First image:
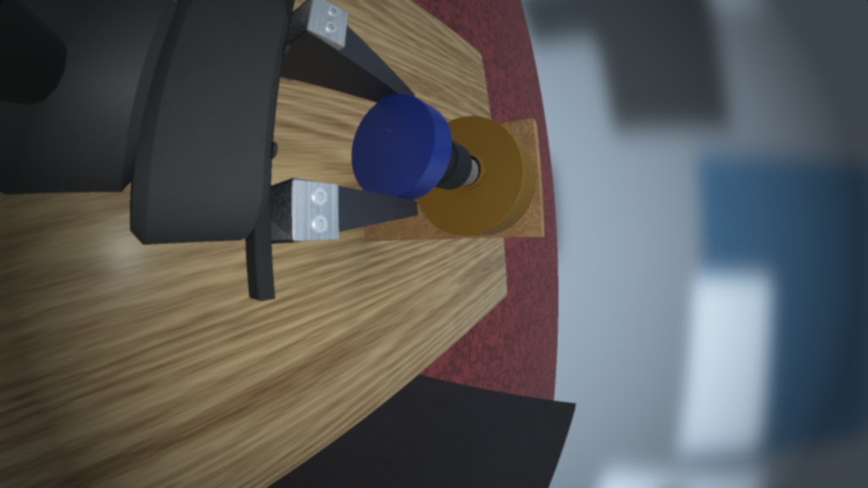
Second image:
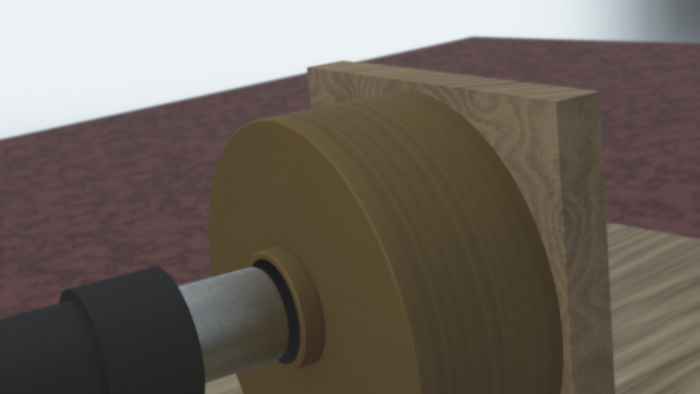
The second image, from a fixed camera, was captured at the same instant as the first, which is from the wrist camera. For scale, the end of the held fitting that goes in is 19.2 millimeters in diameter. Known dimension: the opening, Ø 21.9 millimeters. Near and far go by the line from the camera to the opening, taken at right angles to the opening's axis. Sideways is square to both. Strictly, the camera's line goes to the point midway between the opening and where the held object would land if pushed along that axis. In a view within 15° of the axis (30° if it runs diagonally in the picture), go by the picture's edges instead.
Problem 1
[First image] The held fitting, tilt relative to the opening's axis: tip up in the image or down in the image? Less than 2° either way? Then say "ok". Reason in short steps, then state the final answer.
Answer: Tip at [465, 171]
50 mm back along its center line: [422, 156]
If it were straight, that would be at [422, 156]
The difference has a component of 0.2 px up in the image
At about 1.88 px/mm, that's 0.2 / 1.88 = 0.1 mm
Its back end leans asin(0.1 / 50) = 0° that way
Final answer: ok
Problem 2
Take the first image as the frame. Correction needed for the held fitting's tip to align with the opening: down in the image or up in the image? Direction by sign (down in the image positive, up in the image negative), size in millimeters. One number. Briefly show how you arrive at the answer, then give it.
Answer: Tip at [465, 171], opening at [465, 170]
Gap along the axis ≈ 2.3 mm
Pushed straight in, it lands at [467, 172]
Its miss has a component of 1.6 px down in the image
Scale that way ≈ 1.48 px/mm
Offset = 1.6 / 1.48 = 1.1 mm
Final answer: -1.1
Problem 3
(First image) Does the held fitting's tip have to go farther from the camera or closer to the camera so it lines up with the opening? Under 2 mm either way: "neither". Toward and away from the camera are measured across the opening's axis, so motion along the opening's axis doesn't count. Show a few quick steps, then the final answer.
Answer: The first image: tip at [465, 171], opening at [465, 170]
The second image: tip at [266, 312], opening at [273, 311]
Let g be the gap along the axis, d the offset away from the first image's camera, and s the offset downward in the first image
s ≈ 1.1 mm
In the first image it looks -0.2 mm out along the axis: 0.48 g + 0.88 d = -0.2
In the second image it looks 1.4 mm out along the axis: 0.92 g + 0.29 d - 0.27 s = 1.4
Solving: g = 2.3 mm, d = -1.5 mm
Final answer: neither
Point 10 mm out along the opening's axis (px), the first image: [458, 167]
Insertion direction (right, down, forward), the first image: [0.54, -0.05, 0.84]
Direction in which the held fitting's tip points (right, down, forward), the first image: [0.54, -0.05, 0.84]
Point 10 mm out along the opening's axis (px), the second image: [228, 325]
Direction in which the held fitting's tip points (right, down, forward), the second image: [0.85, -0.21, 0.48]
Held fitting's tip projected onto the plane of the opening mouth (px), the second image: [276, 309]
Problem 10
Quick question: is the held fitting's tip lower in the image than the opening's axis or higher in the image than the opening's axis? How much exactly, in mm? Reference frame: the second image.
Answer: Higher, 0.2 mm
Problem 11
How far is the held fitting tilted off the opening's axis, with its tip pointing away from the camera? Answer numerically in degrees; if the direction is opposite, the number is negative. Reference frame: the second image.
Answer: 0
